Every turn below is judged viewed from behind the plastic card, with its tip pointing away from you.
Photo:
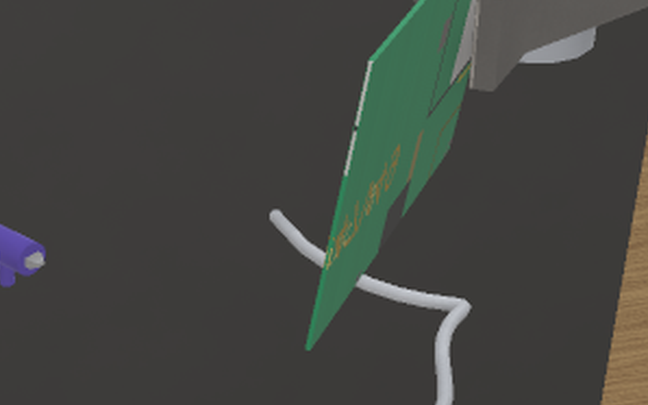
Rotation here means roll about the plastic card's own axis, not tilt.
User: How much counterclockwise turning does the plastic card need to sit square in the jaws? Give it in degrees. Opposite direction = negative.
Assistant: -8

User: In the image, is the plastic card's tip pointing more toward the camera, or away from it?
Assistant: toward
